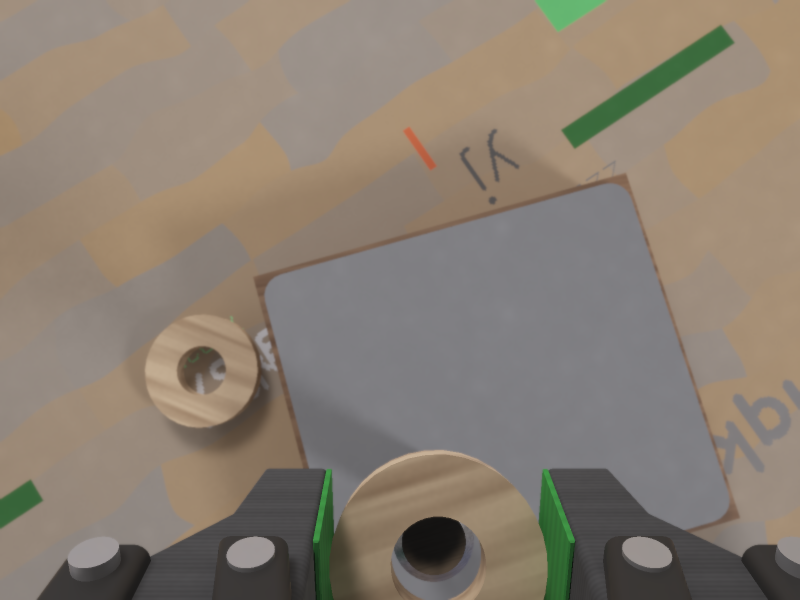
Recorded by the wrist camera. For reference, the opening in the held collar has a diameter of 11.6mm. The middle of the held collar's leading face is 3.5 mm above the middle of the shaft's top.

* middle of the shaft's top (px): (433, 541)
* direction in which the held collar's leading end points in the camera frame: [0.00, 0.11, 0.99]
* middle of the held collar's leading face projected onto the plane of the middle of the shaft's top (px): (434, 547)
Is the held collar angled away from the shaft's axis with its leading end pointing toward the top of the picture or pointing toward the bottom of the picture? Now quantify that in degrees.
0.0°
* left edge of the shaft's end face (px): (401, 541)
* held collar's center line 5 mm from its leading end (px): (438, 565)
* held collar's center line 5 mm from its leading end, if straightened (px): (438, 565)
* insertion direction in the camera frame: [0.00, 0.11, 0.99]
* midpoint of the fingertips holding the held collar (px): (435, 542)
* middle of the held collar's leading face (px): (436, 554)
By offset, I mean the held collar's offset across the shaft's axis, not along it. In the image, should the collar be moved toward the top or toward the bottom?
Top
